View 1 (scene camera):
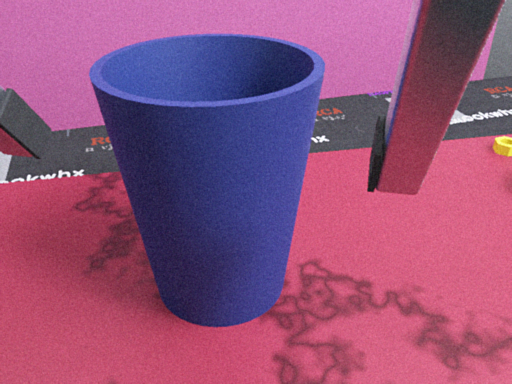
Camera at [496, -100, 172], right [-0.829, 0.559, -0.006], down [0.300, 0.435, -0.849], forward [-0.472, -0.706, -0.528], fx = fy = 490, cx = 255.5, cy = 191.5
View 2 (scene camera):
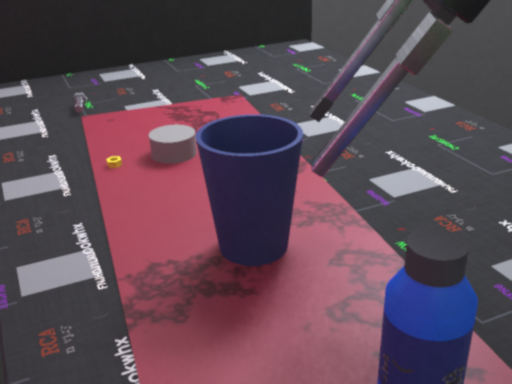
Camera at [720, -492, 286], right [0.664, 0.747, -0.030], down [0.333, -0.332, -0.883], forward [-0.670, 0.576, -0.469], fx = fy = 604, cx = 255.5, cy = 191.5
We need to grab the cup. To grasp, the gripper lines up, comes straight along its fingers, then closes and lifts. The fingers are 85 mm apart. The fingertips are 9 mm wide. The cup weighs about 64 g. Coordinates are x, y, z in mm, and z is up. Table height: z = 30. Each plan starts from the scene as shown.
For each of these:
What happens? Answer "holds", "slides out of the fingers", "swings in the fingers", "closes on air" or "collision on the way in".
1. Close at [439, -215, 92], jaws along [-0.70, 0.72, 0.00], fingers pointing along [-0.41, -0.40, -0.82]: slides out of the fingers
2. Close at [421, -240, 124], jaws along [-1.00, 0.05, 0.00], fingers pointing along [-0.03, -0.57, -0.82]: holds
